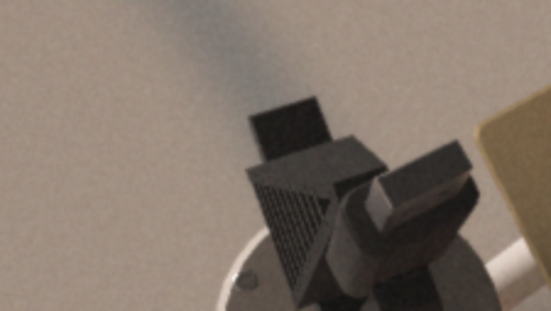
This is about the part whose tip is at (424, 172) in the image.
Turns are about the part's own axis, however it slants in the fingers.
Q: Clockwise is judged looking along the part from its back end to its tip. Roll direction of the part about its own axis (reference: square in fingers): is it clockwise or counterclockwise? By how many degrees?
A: 8.3° clockwise
